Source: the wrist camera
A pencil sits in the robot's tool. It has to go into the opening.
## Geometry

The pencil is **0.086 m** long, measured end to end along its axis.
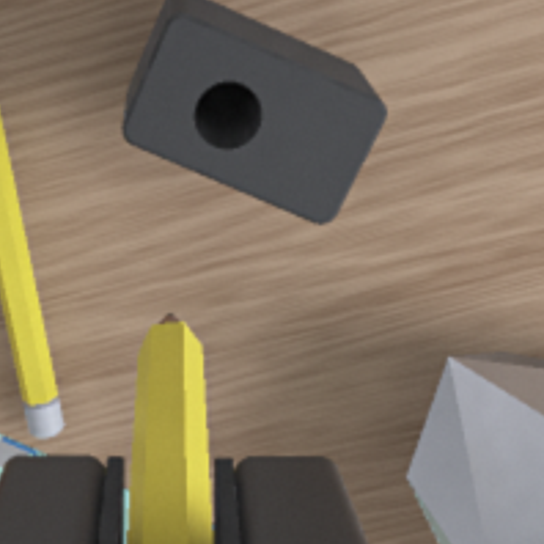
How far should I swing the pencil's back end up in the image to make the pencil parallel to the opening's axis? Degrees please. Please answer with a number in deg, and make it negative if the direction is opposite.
0
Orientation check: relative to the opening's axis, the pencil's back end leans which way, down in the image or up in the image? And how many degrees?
0 deg
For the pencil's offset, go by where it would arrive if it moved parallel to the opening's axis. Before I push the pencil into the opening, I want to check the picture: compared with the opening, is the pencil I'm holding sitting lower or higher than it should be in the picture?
lower
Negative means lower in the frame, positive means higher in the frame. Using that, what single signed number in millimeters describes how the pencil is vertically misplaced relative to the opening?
-12 mm
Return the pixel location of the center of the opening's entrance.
(228, 115)
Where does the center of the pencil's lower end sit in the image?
(170, 316)
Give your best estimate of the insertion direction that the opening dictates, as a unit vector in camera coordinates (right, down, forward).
[0.05, -0.43, 0.90]
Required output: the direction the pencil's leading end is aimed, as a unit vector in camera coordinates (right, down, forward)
[0.05, -0.43, 0.90]
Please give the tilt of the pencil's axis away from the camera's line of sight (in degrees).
20
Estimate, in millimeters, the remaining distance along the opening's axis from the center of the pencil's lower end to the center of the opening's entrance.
Hard to tell when looking along the axis: roughly 59 to 85 mm. A side view would settle it.
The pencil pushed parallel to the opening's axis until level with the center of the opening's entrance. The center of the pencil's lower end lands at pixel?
(170, 179)
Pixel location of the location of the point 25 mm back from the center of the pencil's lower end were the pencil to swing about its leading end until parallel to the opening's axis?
(169, 389)
